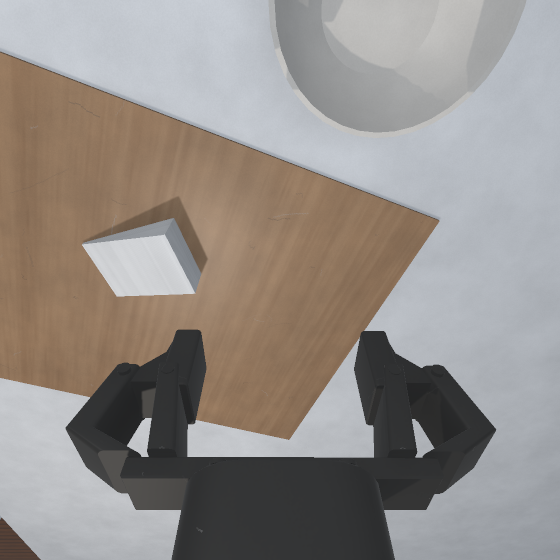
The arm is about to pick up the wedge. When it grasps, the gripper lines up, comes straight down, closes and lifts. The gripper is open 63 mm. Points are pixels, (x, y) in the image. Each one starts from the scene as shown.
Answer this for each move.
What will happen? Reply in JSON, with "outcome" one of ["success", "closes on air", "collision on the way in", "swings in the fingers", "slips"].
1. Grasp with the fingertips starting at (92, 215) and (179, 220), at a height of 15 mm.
{"outcome": "slips"}
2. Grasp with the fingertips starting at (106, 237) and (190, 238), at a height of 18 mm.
{"outcome": "slips"}
